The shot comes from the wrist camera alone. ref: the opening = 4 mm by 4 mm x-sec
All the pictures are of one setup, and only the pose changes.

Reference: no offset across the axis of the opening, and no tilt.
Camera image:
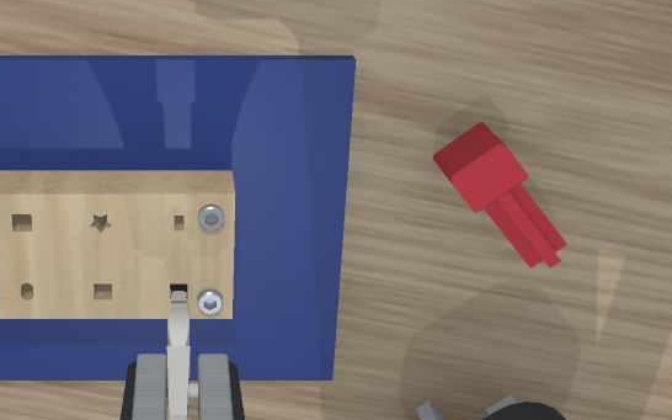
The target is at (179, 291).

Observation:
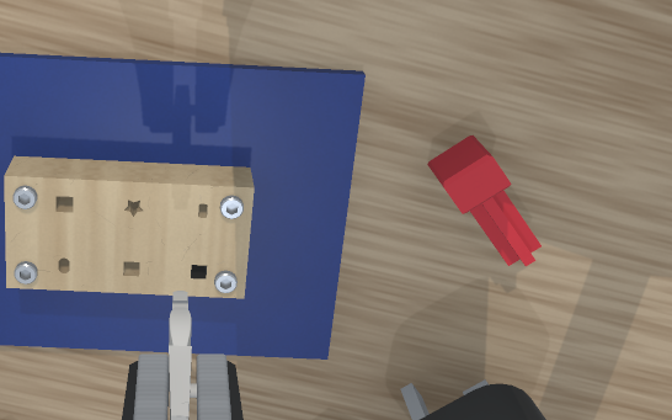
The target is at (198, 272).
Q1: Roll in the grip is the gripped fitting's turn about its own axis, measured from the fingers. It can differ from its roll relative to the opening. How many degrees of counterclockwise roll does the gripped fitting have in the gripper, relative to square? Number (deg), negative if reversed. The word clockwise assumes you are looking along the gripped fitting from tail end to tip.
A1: -1
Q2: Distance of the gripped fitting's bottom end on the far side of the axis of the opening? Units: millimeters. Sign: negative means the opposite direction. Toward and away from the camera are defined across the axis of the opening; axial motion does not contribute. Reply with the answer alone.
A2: -8.8
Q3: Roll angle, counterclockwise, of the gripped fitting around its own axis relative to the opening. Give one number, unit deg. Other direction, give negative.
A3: 2
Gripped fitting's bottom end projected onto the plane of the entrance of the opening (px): (180, 243)

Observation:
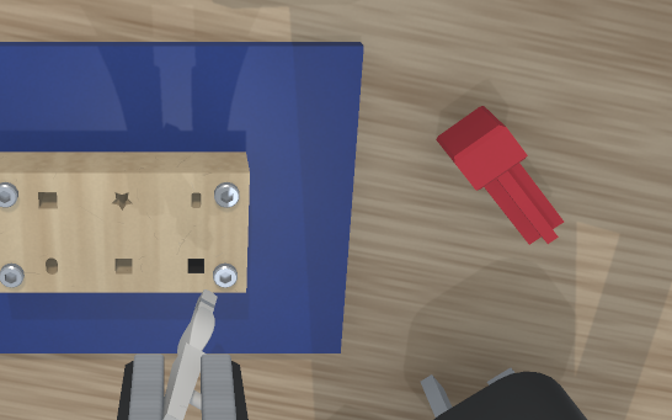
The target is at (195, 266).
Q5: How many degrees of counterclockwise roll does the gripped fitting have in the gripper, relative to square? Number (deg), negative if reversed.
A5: -26
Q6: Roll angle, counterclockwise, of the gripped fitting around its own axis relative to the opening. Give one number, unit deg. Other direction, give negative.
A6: -26
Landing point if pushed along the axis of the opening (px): (207, 265)

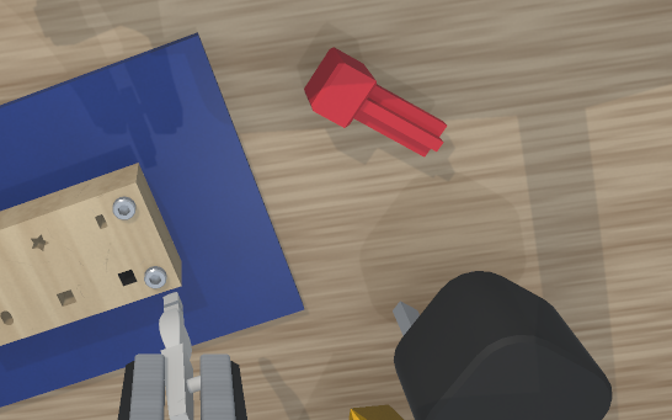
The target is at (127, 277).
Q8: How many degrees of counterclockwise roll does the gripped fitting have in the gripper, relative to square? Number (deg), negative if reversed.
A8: 19
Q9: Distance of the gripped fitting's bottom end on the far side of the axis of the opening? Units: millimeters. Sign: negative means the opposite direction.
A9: -12.3
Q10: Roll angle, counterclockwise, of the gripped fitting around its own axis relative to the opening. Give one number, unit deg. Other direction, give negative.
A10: -1
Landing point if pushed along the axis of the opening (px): (173, 240)

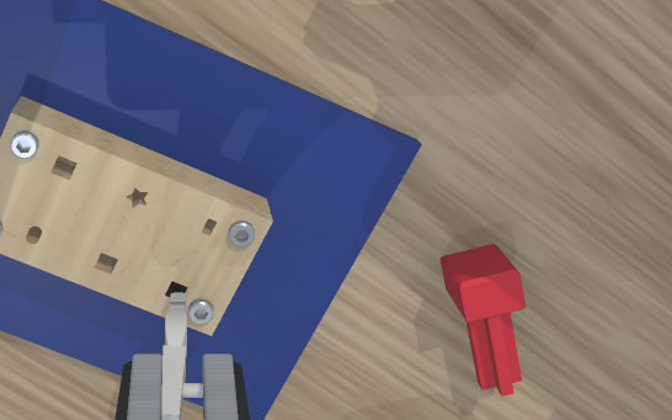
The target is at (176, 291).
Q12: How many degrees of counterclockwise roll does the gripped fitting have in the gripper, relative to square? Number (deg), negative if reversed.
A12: 0
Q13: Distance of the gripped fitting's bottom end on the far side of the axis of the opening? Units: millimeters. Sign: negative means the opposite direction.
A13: 0.9
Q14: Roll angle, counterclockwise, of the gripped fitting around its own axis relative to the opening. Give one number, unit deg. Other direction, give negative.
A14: 25
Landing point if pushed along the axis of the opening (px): (178, 294)

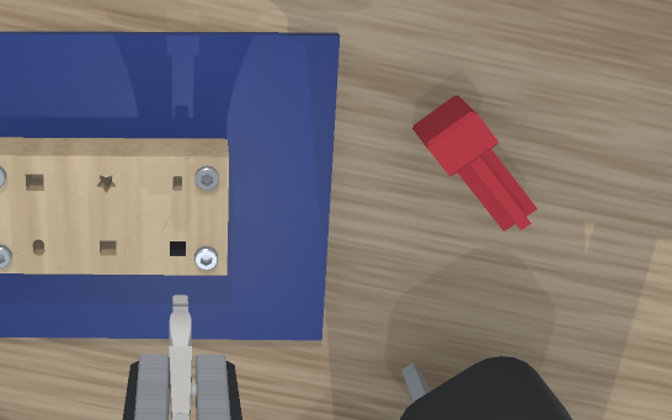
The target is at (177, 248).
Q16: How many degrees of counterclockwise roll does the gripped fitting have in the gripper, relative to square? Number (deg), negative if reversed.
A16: 0
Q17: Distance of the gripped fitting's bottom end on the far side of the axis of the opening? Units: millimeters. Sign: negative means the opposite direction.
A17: 2.7
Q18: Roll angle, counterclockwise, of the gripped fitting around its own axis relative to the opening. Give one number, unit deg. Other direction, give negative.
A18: 0
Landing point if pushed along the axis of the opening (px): (181, 258)

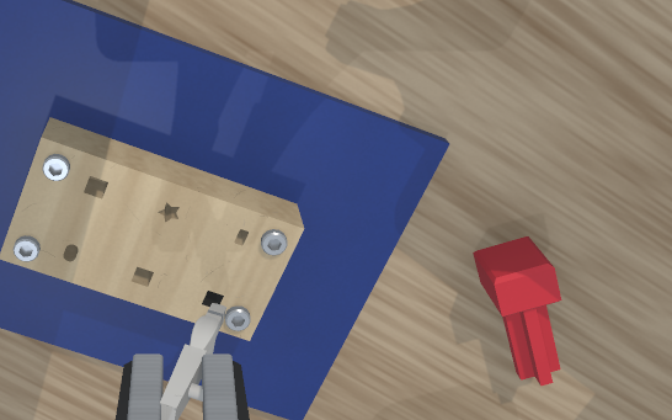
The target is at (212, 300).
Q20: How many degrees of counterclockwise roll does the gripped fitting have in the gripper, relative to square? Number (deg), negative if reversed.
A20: -9
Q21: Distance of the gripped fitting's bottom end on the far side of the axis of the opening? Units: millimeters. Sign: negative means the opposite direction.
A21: -0.5
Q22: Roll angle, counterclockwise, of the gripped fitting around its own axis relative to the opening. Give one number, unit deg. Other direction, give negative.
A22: 13
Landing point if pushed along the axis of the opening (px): (219, 297)

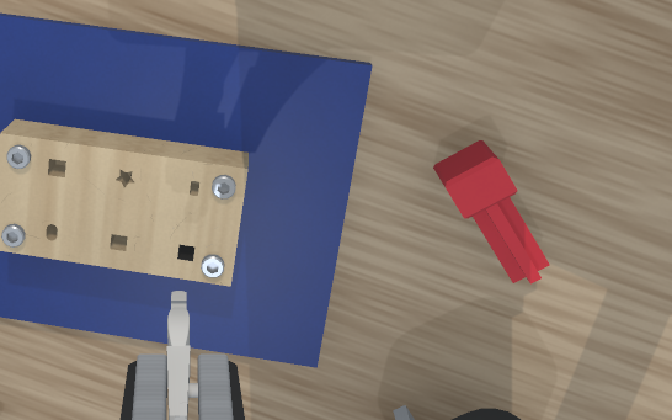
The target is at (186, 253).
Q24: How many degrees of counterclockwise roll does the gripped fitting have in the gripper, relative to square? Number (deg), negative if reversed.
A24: 0
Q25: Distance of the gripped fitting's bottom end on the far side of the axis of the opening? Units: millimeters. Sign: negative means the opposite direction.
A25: 0.0
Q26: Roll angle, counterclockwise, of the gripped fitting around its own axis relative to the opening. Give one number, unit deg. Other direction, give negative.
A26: 7
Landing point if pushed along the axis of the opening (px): (186, 253)
